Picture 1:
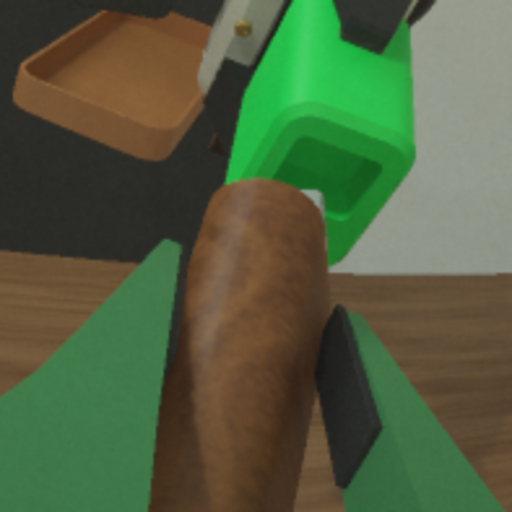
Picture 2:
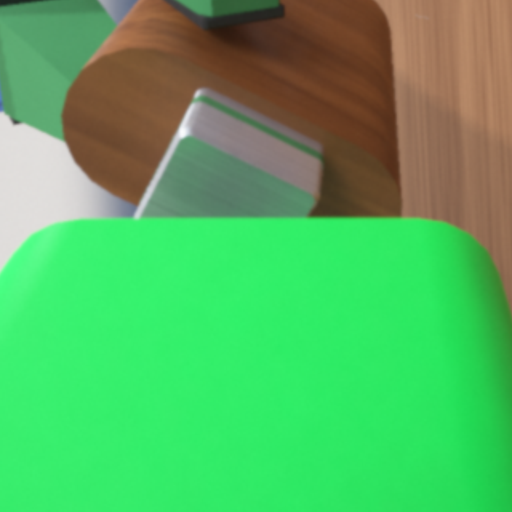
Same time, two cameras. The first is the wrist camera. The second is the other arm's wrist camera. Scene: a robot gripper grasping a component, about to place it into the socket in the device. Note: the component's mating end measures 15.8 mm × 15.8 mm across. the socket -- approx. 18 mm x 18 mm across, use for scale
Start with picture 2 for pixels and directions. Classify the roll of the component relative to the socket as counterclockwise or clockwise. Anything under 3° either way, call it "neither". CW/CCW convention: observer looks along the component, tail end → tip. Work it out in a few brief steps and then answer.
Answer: Across its tip, its midline runs from [153, 190] to [284, 252]
Matched to the socket, that would run from [147, 221] to [292, 222]
So it's rolled about 29° counterclockwise
Answer: counterclockwise
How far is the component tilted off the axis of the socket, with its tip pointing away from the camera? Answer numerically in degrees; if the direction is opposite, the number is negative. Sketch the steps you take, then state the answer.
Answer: Tip at [219, 221]
50 mm back along its center line: [269, 55]
If it were straight, that would be at [263, 75]
The difference has a component of 21.2 px toward the camera
At about 6.18 px/mm, that's 21.2 / 6.18 = 3.4 mm
Its tail end leans asin(3.4 / 50) = 4° that way, so its tip points away from the camera
Answer: 4
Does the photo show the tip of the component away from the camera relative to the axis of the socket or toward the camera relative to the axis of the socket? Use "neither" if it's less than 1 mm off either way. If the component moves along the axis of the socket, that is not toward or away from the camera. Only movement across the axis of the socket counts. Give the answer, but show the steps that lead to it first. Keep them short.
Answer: Picture 2: tip at [219, 221], socket at [193, 346]
Picture 1: tip at [283, 218], socket at [323, 180]
Let g be the gap along the axis, d the offset away from picture 2's camera, and s the offset to the right in picture 2
s ≈ -0.9 mm
In picture 2 it looks 12.6 mm out along the axis: 0.58 g - 0.82 d - 0.01 s = 12.6
In picture 1 it looks 7.5 mm out along the axis: 0.7 g + 0.06 d + 0.71 s = 7.5
Solving: g = 12.2 mm, d = -6.7 mm
Answer: toward
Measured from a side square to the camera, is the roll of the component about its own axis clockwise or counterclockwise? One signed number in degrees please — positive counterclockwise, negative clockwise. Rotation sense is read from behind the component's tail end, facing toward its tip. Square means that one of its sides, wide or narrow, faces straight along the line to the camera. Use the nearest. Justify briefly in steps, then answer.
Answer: Across its tip, its midline runs from [153, 190] to [284, 252]
Square to the camera, that would run from [148, 201] to [289, 241]
So it's rolled about 11° counterclockwise
Answer: 11
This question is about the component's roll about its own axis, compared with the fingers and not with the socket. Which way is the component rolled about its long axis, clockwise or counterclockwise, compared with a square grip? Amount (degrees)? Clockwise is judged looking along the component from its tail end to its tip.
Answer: counterclockwise, 28°
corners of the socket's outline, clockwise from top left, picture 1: [299, 133], [386, 165], [345, 223], [262, 193]
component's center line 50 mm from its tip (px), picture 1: [223, 458]
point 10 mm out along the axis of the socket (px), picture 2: [209, 289]
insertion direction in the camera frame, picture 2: [0.00, 0.34, -0.94]
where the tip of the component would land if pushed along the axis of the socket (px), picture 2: [201, 282]
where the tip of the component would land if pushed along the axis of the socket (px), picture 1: [289, 172]
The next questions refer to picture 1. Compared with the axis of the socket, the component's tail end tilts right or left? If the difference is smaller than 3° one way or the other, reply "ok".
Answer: left
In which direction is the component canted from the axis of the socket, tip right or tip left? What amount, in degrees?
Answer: right, 4°
